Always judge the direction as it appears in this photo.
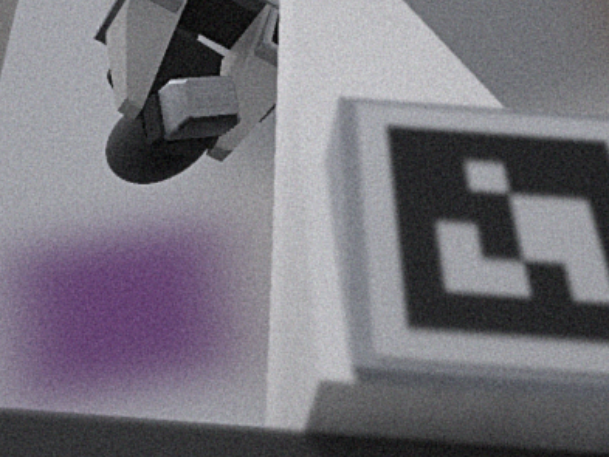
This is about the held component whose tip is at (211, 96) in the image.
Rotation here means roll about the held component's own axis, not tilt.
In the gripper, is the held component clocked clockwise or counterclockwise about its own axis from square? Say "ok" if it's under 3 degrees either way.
counterclockwise
